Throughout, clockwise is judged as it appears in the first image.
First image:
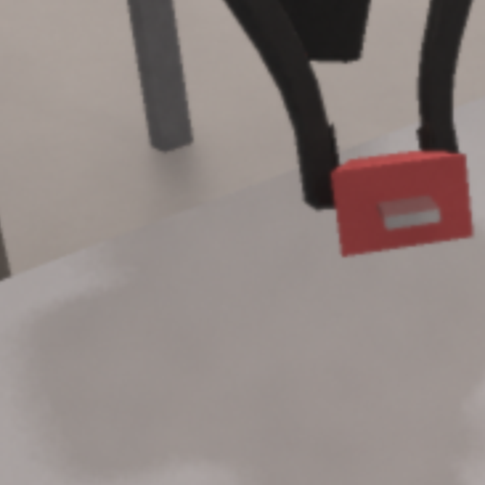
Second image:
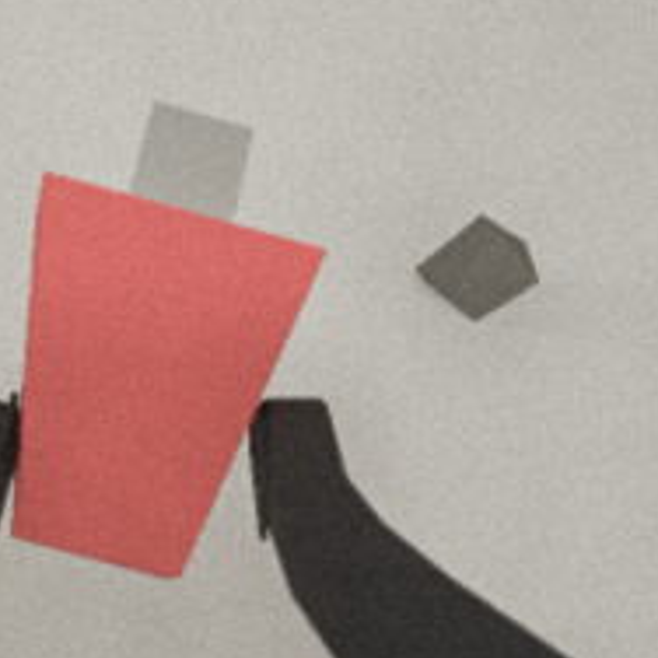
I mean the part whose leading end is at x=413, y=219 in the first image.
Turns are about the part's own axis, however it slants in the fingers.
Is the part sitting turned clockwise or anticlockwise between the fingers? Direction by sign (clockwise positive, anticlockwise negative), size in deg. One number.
-8
